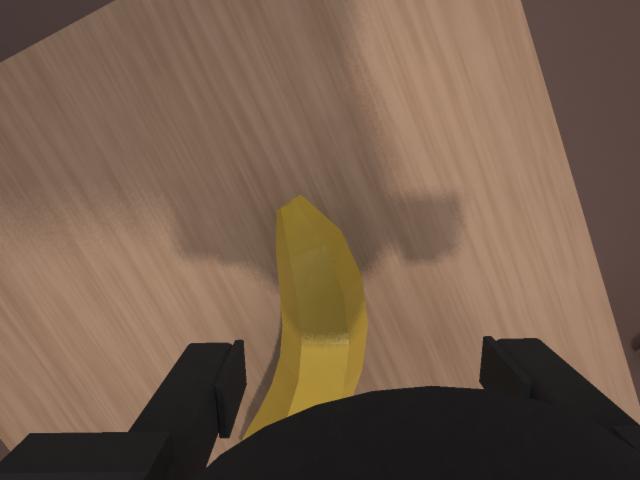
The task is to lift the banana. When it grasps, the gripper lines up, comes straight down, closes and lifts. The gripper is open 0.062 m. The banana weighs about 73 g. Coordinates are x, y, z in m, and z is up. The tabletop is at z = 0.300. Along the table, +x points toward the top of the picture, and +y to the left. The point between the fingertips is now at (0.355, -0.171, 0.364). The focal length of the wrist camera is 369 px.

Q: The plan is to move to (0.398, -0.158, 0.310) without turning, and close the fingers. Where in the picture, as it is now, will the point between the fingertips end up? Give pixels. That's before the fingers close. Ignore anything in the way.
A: (314, 182)

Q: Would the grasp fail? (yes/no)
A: yes
